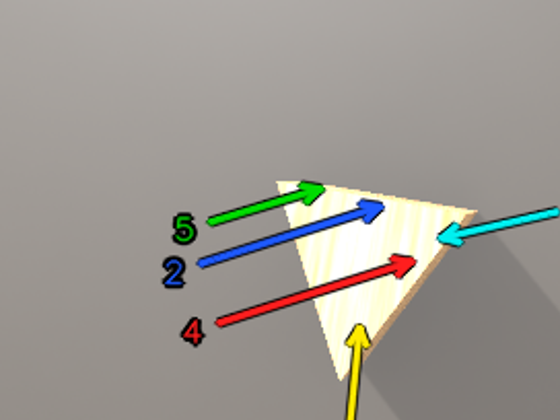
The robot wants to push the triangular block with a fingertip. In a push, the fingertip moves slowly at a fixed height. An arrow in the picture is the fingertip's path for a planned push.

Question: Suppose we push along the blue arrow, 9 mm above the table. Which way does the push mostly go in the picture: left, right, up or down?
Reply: right

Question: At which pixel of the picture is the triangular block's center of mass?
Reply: [370, 255]

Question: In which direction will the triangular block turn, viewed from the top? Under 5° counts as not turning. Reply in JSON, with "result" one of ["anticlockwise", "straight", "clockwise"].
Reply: {"result": "clockwise"}
